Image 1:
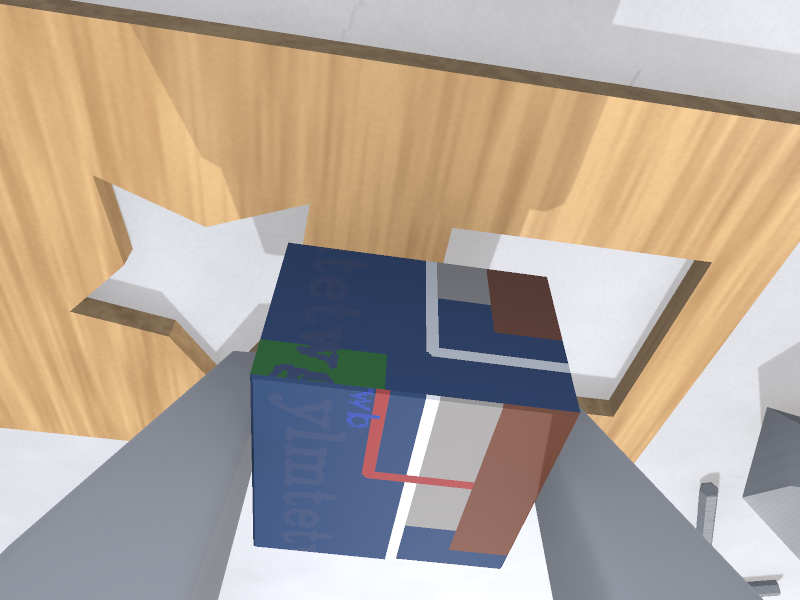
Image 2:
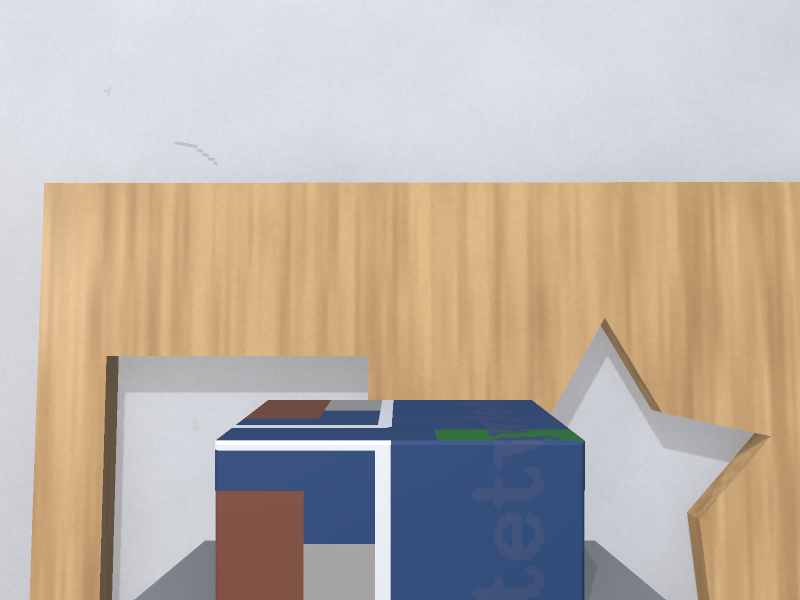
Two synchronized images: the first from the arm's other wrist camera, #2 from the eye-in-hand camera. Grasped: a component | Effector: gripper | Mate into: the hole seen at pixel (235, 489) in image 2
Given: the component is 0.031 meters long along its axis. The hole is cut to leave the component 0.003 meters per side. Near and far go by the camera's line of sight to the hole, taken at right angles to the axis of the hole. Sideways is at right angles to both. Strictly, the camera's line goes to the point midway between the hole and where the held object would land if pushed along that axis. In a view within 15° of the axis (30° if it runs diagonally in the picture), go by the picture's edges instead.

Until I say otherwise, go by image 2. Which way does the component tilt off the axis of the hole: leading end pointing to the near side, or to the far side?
Near side
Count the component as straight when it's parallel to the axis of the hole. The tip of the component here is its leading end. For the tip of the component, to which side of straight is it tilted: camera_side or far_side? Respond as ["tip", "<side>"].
["tip", "camera_side"]
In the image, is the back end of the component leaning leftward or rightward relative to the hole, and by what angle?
Rightward, 2.1°
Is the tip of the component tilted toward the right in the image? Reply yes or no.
no
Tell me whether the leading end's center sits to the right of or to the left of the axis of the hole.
Right
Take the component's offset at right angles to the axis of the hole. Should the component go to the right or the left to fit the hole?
It should go to the left.
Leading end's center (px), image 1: (400, 350)
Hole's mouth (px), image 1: (544, 335)
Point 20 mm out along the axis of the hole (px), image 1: (558, 412)
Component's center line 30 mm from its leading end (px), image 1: (395, 486)
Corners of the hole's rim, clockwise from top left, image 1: (452, 227), (712, 262), (613, 416), (410, 394)
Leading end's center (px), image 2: (400, 531)
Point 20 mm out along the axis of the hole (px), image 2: (200, 520)
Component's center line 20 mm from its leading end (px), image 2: (400, 586)
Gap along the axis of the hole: 12.4 mm
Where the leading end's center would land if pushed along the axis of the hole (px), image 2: (400, 510)
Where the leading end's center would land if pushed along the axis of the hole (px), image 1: (402, 305)
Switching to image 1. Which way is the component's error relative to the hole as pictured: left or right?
Left
